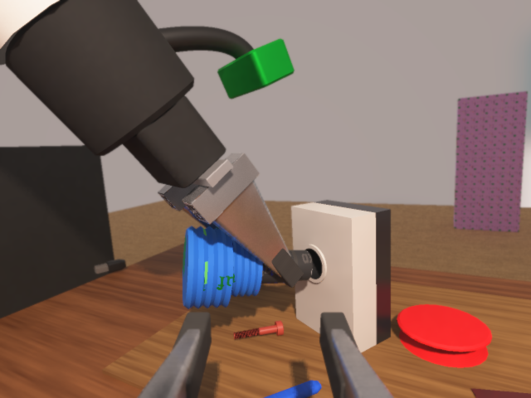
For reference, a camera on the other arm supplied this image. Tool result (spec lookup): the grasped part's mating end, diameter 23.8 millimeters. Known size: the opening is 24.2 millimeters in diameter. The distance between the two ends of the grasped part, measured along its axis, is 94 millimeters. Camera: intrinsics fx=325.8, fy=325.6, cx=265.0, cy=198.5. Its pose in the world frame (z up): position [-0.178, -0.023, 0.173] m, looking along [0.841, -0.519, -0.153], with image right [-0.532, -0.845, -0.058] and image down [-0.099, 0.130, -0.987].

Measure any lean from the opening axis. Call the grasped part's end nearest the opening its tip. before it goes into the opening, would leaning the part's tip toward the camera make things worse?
yes

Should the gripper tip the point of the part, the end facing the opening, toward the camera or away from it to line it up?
Away from it

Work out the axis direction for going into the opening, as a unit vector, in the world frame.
[0.00, -1.00, 0.00]

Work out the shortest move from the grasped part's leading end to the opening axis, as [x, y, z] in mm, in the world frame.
[0.1, 0.0, -0.1]

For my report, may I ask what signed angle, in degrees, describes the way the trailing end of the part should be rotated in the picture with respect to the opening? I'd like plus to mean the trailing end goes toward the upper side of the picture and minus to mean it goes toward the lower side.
-14°

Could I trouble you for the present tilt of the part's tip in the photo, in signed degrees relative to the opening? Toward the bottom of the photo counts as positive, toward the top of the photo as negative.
+14°

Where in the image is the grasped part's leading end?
(306, 265)

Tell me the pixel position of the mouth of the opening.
(311, 263)

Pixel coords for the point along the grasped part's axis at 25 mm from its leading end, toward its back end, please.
(276, 265)

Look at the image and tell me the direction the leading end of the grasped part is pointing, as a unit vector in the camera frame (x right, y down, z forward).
[0.95, 0.05, 0.30]

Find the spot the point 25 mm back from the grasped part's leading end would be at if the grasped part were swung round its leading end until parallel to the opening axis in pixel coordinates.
(280, 273)

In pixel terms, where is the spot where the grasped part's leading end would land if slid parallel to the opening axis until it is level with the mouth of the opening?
(311, 263)

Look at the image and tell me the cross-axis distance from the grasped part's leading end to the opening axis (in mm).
0.1

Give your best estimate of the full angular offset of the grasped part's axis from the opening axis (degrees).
18
